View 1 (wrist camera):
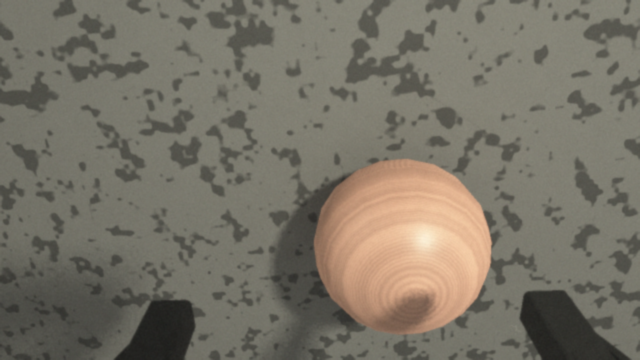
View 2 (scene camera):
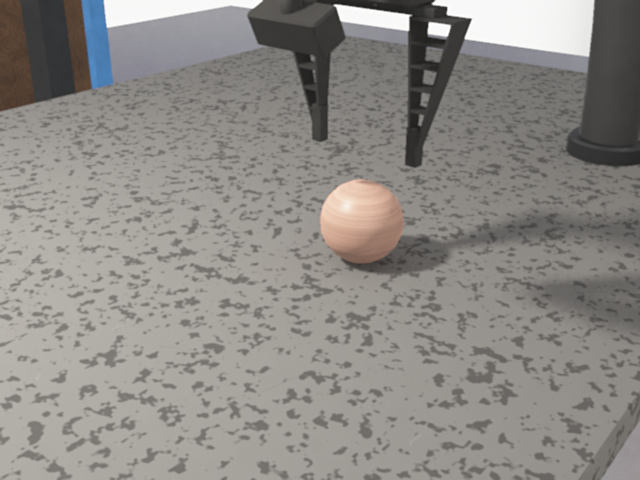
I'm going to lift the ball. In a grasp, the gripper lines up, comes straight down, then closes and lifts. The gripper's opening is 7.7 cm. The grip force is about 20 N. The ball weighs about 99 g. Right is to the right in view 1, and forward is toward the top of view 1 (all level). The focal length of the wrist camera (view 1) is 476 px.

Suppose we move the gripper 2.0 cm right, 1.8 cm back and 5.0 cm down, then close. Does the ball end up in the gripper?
No
